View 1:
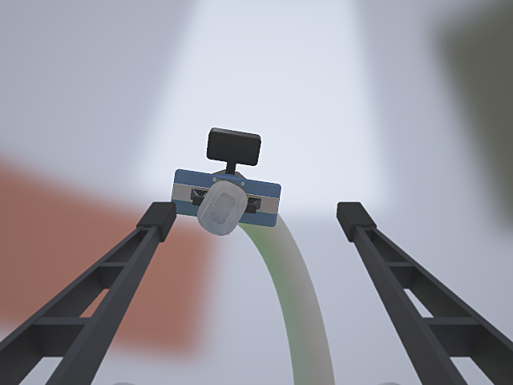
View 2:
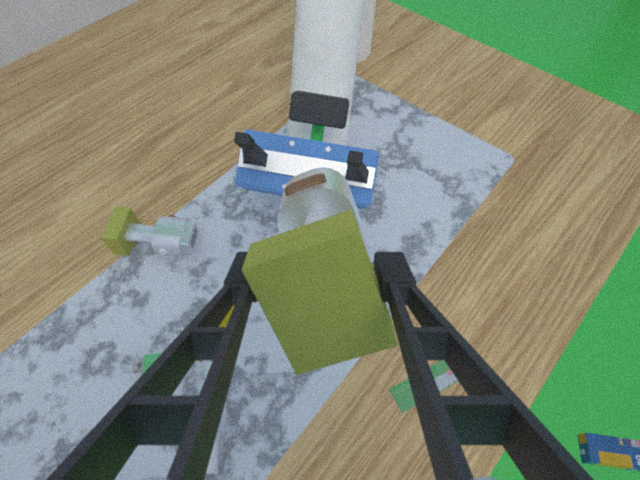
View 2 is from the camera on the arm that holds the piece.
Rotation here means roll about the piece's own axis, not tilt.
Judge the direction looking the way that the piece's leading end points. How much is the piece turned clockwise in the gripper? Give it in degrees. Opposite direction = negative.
-21
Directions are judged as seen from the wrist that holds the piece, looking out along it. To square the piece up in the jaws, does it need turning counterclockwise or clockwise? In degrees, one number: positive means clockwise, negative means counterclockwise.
+21
